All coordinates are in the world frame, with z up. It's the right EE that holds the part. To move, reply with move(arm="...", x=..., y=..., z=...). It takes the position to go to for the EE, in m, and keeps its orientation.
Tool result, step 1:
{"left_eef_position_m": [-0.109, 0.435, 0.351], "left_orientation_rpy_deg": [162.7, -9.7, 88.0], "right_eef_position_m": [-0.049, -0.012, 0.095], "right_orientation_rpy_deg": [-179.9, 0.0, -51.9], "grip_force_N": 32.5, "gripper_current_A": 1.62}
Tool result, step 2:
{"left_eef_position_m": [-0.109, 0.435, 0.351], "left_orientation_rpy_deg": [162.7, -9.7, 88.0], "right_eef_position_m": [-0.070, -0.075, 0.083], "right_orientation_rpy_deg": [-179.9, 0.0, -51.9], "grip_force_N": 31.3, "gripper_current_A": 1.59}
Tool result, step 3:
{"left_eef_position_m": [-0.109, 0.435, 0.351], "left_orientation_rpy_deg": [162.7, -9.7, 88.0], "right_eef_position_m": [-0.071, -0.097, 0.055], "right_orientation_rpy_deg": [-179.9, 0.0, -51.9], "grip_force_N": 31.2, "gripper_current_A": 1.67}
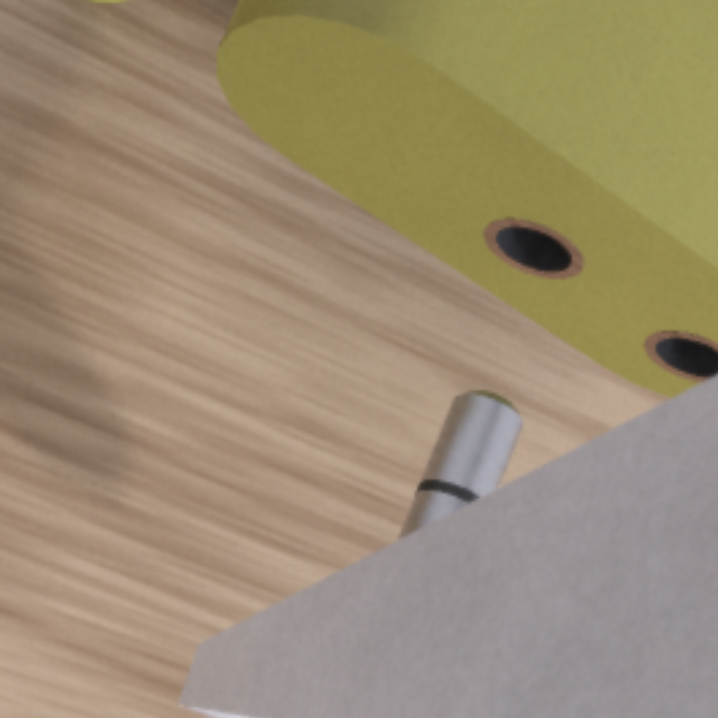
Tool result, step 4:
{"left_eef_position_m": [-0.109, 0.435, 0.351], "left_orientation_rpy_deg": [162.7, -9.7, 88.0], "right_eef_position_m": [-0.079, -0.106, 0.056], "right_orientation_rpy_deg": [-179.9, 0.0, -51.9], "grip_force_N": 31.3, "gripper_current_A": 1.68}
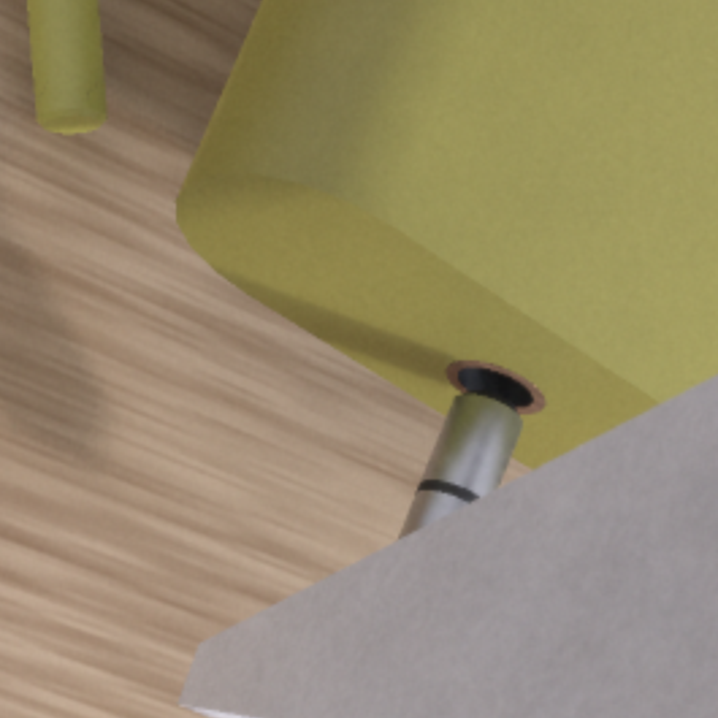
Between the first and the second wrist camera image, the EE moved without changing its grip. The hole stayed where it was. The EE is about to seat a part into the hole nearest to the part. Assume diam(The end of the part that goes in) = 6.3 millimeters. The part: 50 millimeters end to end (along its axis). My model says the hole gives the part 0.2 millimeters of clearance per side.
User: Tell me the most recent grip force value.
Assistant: 31.3 N
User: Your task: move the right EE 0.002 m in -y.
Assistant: move(arm="right", x=-0.079, y=-0.108, z=0.056)
